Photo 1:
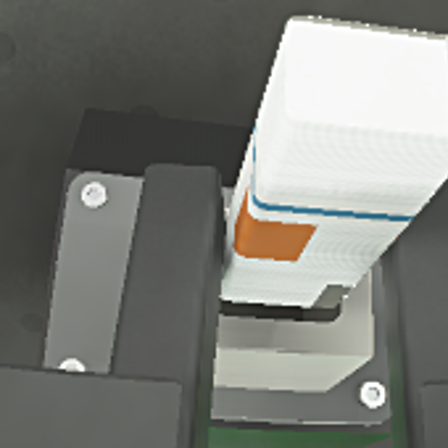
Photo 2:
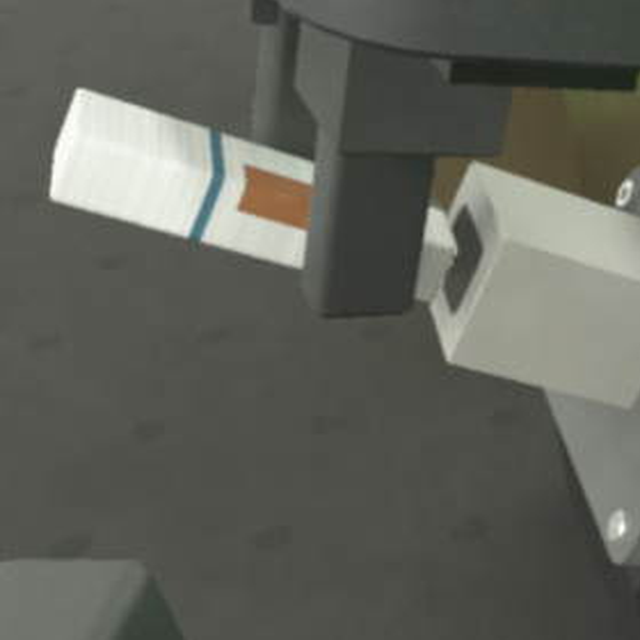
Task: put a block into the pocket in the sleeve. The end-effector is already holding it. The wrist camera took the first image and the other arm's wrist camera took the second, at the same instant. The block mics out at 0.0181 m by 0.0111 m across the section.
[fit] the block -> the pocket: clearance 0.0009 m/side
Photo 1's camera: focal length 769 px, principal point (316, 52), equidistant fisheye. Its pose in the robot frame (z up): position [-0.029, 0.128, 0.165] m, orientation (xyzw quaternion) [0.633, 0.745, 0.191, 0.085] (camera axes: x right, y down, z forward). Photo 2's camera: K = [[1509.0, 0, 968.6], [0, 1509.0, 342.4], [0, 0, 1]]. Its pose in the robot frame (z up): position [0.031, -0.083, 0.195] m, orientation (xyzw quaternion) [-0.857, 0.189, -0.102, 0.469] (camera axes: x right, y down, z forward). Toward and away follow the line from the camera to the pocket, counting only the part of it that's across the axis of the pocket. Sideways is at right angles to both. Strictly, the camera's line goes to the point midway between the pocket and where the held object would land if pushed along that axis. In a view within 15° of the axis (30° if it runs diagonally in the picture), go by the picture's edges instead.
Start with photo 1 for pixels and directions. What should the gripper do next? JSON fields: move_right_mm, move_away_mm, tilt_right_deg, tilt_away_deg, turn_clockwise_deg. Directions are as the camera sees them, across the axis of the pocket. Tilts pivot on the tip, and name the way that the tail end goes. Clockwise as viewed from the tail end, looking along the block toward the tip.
{"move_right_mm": 0.4, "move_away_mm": -0.1, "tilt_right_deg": 0, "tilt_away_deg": 0, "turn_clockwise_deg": 0}
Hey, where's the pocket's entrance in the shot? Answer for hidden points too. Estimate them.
(277, 279)
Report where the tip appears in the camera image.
(279, 269)
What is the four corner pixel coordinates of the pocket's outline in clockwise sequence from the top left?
(214, 234), (340, 245), (341, 323), (209, 314)
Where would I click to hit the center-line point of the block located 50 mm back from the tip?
(375, 96)
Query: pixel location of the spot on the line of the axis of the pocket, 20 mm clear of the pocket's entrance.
(304, 232)
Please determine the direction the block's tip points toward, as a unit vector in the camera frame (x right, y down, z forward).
[-0.22, 0.56, 0.80]
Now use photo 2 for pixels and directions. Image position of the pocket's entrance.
(459, 258)
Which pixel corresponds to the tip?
(436, 253)
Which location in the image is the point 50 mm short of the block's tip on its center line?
(92, 151)
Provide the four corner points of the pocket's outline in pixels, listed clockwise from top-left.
(464, 198), (485, 251), (453, 320), (434, 264)
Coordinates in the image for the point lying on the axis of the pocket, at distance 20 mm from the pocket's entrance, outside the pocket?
(334, 220)
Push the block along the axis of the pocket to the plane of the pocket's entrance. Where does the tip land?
(458, 260)
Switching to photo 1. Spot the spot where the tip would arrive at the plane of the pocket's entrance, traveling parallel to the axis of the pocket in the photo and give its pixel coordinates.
(275, 277)
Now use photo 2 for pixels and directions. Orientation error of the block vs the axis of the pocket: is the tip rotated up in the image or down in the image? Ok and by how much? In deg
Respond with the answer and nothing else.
0°
